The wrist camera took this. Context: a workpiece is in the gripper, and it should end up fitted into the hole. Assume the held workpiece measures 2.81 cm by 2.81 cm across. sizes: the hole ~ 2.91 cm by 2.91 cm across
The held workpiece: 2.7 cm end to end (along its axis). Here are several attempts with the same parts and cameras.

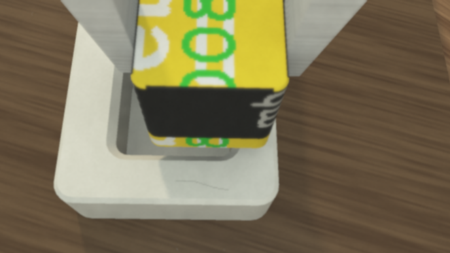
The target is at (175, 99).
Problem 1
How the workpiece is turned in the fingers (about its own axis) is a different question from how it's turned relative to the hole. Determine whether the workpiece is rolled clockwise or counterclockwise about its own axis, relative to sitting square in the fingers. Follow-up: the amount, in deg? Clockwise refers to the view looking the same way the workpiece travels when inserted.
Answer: 0 deg
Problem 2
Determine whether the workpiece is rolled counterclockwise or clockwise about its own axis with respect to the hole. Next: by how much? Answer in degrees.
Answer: 0 deg
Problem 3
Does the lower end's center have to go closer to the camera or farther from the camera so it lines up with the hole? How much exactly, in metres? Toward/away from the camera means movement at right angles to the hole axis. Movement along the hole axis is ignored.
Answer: 0.0009 m farther

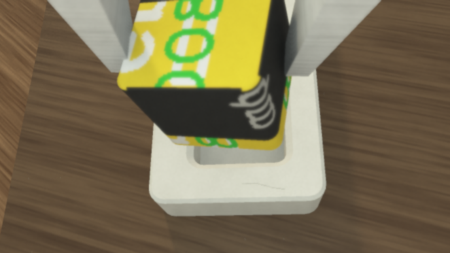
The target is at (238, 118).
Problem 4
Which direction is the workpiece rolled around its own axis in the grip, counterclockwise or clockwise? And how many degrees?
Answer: 10 deg clockwise
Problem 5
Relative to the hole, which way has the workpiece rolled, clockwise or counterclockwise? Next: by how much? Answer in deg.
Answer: 10 deg clockwise
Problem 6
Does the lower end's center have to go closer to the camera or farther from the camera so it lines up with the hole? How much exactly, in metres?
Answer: 0.0079 m farther

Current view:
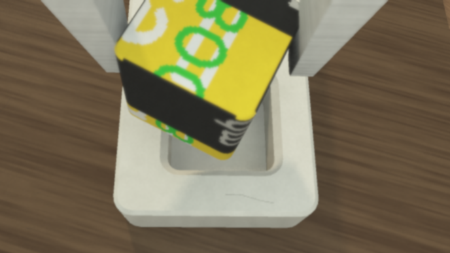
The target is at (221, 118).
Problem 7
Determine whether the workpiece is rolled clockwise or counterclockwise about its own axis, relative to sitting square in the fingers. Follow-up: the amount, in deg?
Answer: 26 deg clockwise
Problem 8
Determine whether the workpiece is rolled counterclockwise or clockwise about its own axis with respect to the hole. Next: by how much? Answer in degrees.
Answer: 26 deg clockwise
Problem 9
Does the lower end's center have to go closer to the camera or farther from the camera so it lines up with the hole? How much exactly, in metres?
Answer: 0.0013 m closer

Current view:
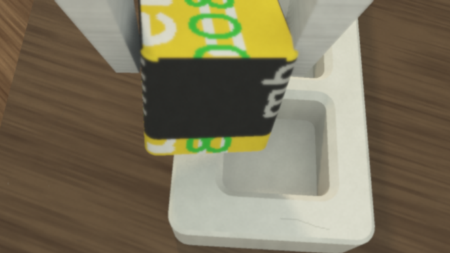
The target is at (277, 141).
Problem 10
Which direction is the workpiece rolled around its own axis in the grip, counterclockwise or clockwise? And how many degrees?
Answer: 8 deg counterclockwise
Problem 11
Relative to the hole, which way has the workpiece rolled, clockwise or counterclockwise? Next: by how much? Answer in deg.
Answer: 10 deg counterclockwise

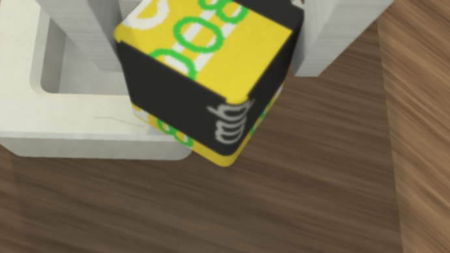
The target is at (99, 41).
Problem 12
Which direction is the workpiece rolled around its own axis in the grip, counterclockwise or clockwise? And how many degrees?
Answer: 31 deg clockwise
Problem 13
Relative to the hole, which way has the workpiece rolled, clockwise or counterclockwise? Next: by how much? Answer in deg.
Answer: 32 deg clockwise
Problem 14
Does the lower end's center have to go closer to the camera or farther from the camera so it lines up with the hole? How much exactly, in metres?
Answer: 0.0239 m farther

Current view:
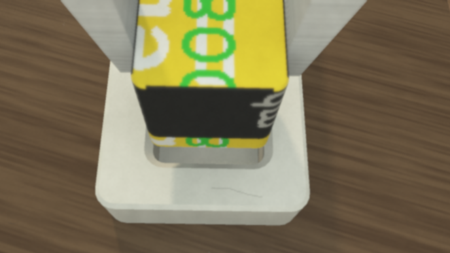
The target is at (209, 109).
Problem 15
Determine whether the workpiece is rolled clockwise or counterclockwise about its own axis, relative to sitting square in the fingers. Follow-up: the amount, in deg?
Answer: 0 deg
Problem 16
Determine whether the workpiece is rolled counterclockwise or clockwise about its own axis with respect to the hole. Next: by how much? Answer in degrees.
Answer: 0 deg
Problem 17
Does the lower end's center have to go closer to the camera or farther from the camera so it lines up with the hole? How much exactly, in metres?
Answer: 0.0000 m
